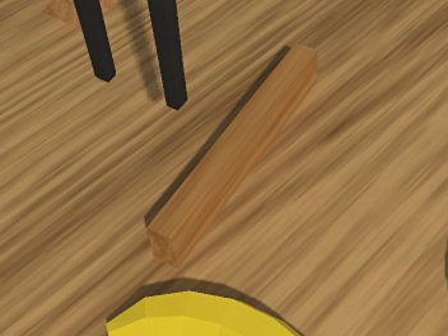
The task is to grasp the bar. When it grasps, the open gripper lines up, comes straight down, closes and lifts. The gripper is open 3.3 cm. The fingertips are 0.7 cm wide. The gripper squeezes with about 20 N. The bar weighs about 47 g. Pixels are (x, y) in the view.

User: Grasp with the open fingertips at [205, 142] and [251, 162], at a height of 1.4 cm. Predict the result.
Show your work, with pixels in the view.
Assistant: Way in: clear.
The fingers overlap it by 1.4 cm from their tips.
Width at the pads: 1.5 cm
Once gripped, the pads press on it head-on.
Weight: about 47 g
Center of mass: [242, 145], 0.9 cm horizontally from the middle of where it's gripped
The pads can hold that.
Answer: It's held firmly, and lifts cleanly.
